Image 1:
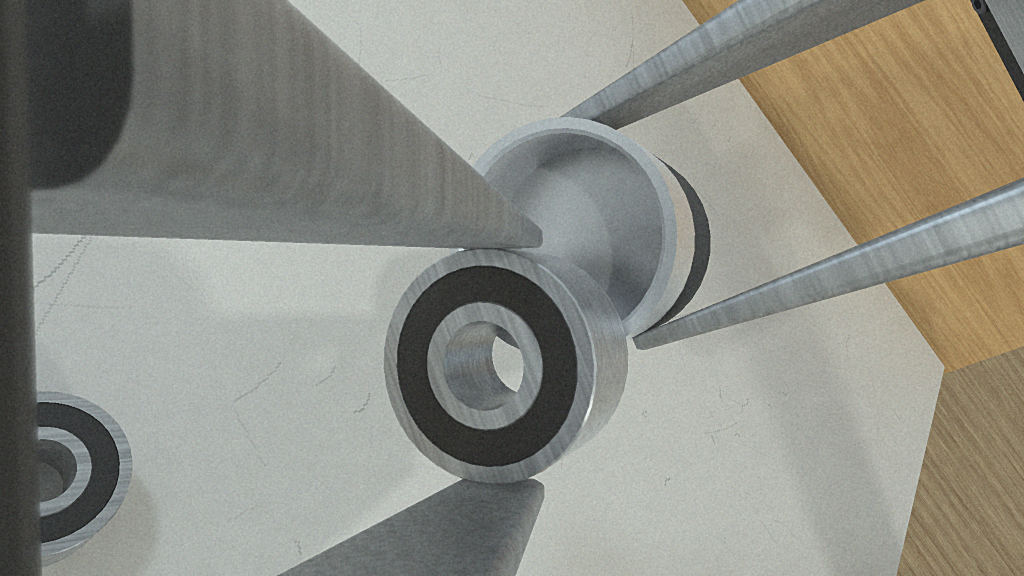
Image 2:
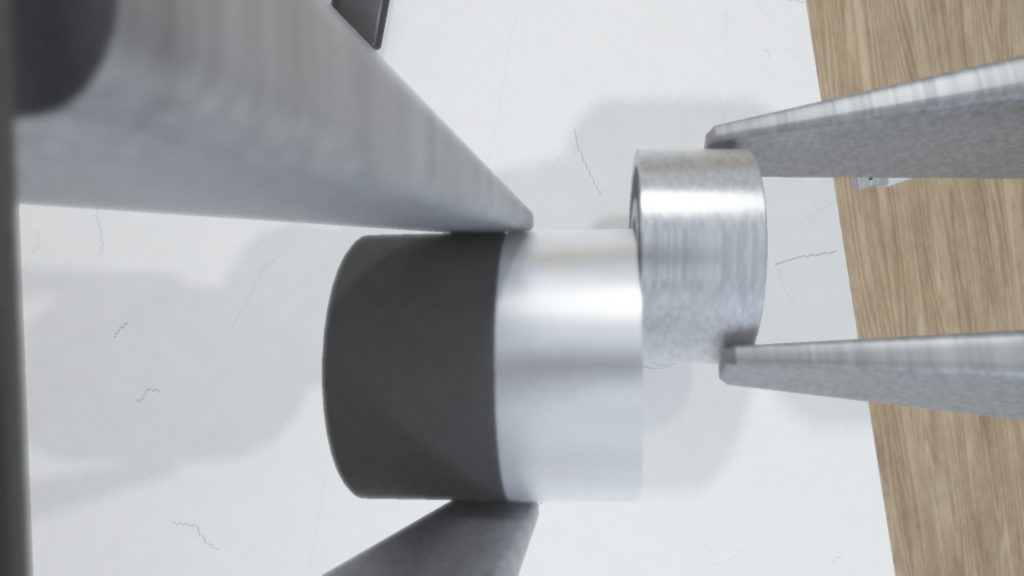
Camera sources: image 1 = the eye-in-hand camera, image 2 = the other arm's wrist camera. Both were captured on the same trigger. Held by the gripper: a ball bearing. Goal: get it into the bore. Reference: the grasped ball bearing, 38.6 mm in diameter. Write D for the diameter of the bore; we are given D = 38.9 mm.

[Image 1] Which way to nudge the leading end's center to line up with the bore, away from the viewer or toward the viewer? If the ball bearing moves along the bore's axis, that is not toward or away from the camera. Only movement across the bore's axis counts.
toward

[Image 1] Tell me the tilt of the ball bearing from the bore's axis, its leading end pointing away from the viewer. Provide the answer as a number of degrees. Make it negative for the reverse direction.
-1

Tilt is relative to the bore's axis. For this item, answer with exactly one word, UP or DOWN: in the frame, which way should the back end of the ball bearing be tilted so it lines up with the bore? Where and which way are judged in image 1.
DOWN

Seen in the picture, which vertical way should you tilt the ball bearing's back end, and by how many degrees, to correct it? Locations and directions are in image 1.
Down, 2°

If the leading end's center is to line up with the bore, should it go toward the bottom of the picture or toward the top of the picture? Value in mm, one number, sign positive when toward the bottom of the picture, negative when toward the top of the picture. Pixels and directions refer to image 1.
-21.0

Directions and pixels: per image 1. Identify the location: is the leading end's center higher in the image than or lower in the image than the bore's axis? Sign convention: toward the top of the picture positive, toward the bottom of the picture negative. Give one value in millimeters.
-21.0
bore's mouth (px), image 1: [555, 238]
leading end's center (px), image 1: [527, 355]
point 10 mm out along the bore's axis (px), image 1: [536, 236]
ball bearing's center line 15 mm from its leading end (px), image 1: [492, 363]
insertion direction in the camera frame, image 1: [0.39, -0.03, 0.92]
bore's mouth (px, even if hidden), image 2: [633, 363]
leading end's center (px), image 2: [633, 256]
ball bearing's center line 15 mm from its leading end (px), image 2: [717, 257]
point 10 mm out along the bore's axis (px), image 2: [695, 362]
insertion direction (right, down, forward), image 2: [-0.99, 0.02, 0.11]
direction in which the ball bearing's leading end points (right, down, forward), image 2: [-0.99, -0.02, 0.10]
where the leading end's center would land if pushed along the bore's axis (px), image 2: [627, 256]
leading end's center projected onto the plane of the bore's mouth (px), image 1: [529, 354]
